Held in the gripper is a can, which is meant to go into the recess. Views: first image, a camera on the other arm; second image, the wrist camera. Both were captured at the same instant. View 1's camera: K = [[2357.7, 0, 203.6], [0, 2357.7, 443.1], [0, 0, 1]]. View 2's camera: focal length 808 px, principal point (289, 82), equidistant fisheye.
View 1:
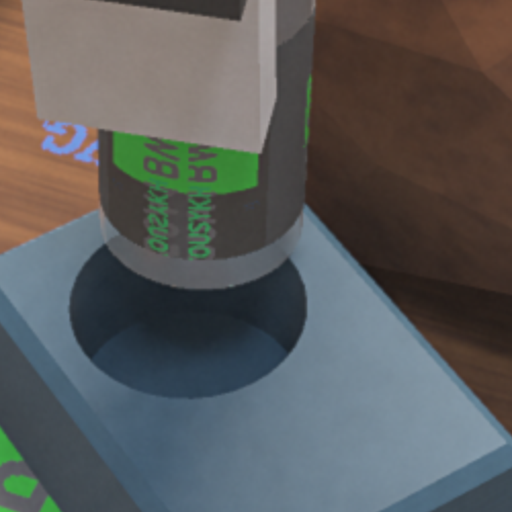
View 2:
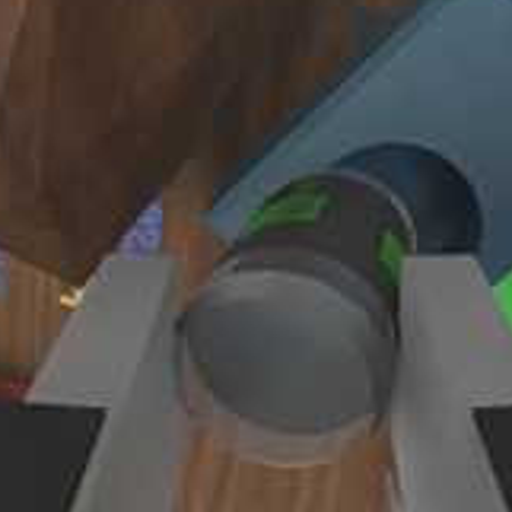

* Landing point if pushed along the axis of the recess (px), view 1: (201, 251)
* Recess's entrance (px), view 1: (188, 304)
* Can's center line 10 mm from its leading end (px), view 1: (202, 167)
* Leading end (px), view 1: (201, 233)
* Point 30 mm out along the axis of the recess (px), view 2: (404, 319)
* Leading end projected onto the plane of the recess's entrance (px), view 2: (336, 232)
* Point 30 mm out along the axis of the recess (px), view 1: (182, 123)
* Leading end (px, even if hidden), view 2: (336, 239)
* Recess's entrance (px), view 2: (391, 231)

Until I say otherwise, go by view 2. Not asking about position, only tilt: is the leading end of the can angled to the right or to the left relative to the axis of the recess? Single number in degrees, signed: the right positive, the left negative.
8

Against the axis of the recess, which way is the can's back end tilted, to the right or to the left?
Left
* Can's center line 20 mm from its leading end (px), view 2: (312, 295)
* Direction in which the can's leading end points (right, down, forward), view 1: [-0.01, 0.70, 0.72]

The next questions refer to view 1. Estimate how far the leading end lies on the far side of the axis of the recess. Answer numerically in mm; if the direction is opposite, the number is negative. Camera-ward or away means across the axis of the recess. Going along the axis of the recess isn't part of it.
8.3

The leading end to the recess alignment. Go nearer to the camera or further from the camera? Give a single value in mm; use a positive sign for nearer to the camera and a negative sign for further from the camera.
8.3

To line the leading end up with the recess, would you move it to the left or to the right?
Left

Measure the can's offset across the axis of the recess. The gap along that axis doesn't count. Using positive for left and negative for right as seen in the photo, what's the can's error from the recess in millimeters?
-1.8 mm
